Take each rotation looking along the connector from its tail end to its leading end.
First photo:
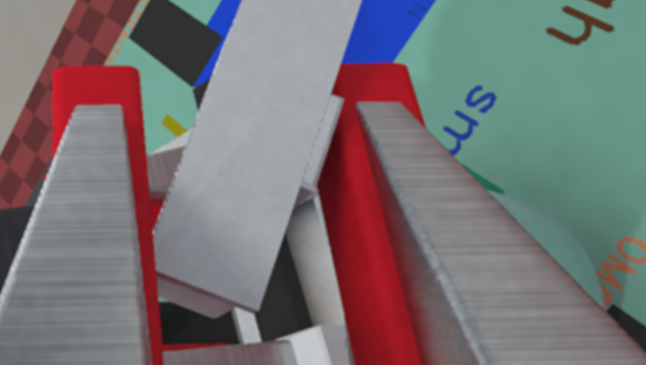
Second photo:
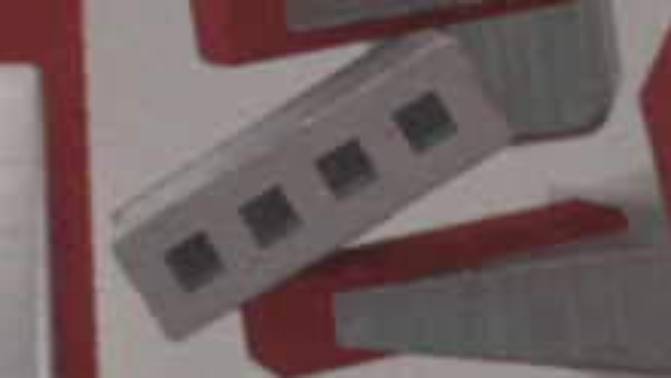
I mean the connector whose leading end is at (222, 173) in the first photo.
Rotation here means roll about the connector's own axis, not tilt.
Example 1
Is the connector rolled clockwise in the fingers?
Yes
